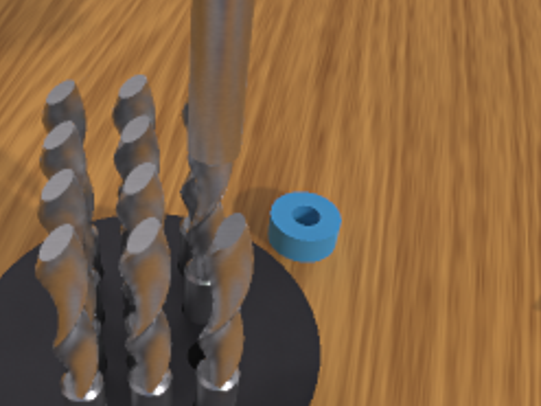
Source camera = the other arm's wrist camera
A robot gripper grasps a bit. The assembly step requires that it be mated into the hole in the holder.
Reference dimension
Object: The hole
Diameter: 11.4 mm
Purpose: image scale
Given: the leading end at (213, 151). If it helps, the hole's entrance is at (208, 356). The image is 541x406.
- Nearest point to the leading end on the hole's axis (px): (222, 151)

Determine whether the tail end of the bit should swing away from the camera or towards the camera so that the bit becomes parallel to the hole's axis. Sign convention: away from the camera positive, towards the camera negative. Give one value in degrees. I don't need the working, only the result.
0.0

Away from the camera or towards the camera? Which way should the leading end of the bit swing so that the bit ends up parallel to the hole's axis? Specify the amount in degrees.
0.0°
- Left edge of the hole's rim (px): (187, 354)
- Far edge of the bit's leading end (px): (214, 139)

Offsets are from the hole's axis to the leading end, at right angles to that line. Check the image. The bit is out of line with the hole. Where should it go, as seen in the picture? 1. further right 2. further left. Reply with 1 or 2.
1

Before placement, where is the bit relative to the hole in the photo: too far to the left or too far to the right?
It's too far to the left.
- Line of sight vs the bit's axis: 49.9°
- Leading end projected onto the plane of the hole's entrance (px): (202, 357)
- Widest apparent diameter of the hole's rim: 42 px
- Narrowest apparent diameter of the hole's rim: 34 px
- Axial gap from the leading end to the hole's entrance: 71.9 mm
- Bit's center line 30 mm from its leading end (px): (221, 24)
